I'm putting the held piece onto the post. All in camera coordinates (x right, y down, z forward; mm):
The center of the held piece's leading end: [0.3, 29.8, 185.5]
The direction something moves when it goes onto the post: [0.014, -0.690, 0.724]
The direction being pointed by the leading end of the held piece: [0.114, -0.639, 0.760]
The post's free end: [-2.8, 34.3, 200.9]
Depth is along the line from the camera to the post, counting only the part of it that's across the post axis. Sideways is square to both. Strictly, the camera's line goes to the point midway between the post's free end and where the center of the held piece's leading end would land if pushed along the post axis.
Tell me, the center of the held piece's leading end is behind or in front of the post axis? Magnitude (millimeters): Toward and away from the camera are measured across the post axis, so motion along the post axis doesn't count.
13.9 mm in front
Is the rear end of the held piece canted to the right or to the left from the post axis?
Left
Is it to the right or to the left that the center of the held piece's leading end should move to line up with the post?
Left
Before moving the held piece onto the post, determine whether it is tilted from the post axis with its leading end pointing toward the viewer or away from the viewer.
Away
